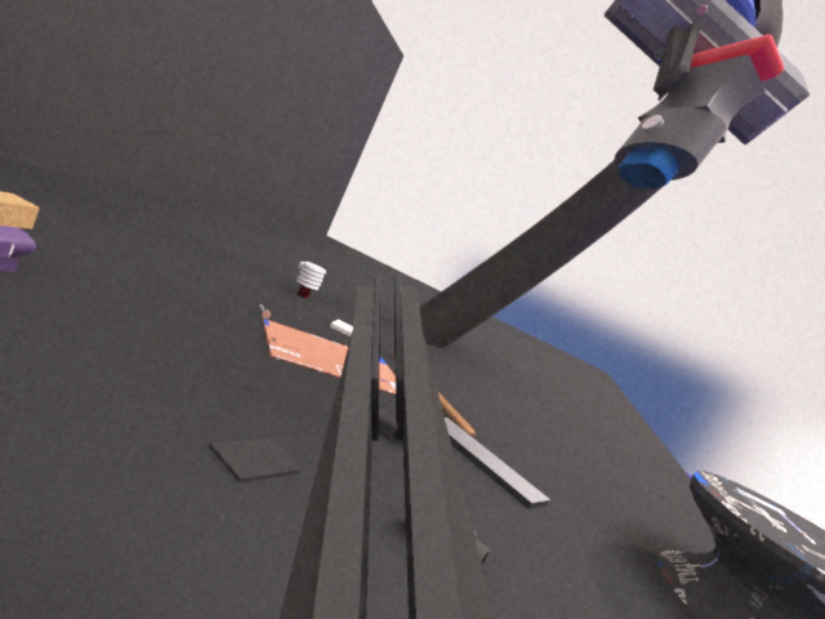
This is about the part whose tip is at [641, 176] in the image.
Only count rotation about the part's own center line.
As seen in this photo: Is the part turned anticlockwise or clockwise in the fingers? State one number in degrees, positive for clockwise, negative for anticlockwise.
+23
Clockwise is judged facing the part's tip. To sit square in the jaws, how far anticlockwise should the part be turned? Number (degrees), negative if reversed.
+23
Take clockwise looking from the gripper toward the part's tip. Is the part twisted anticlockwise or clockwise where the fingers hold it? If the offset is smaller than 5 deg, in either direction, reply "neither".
anticlockwise
